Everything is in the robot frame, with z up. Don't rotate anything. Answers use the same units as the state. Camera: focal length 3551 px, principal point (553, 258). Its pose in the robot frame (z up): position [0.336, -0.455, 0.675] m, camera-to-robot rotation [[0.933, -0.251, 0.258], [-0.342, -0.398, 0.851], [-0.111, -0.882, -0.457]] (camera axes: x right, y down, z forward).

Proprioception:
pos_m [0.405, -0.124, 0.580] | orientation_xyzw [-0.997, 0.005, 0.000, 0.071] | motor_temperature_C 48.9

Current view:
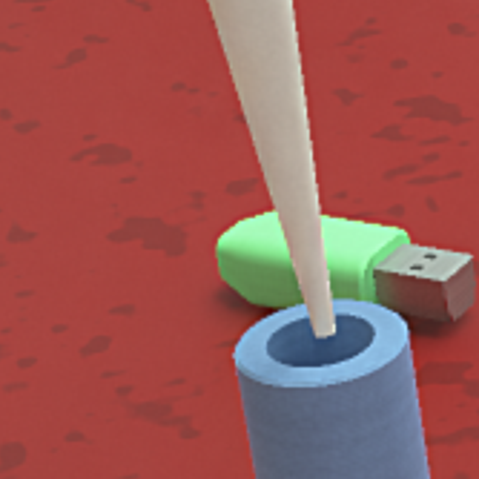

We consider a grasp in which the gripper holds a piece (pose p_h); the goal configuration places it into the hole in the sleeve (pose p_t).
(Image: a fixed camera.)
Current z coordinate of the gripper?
0.580 m
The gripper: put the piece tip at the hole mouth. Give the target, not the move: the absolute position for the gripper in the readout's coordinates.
[0.405, -0.121, 0.578]
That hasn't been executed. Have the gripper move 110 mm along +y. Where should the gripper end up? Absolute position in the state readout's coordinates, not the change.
[0.405, -0.014, 0.580]
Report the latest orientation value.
[-0.997, 0.005, 0.000, 0.071]
